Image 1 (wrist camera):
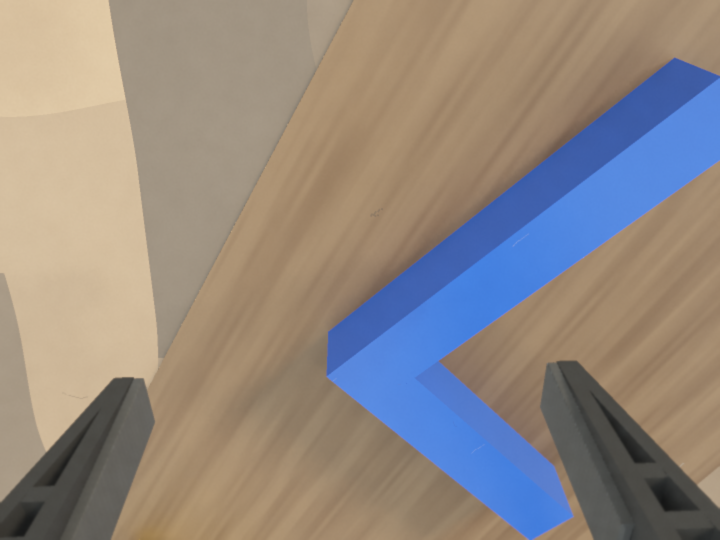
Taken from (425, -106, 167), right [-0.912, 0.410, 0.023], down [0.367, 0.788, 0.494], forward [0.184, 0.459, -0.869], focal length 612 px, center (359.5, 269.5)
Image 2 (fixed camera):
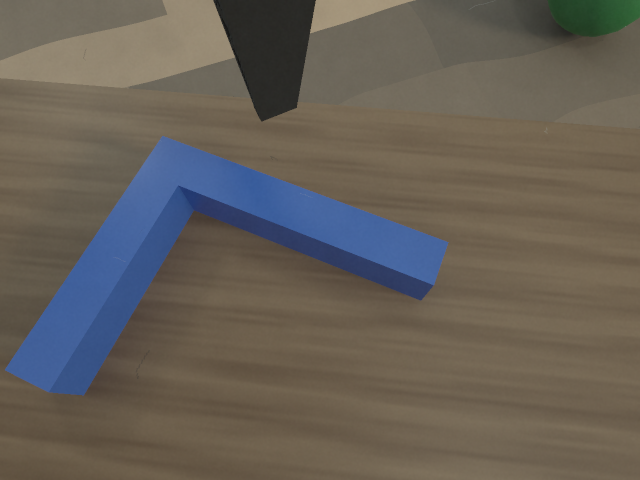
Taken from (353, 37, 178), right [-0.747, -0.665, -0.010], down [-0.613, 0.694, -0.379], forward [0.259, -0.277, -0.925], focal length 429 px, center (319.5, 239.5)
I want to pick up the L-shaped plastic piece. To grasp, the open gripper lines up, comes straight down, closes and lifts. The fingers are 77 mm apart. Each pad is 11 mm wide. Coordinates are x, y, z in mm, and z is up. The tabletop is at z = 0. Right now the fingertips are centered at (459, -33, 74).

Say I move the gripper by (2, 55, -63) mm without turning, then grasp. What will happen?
It's held firmly, and lifts cleanly.

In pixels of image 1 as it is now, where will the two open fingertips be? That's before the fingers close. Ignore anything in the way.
(293, 386) and (529, 377)
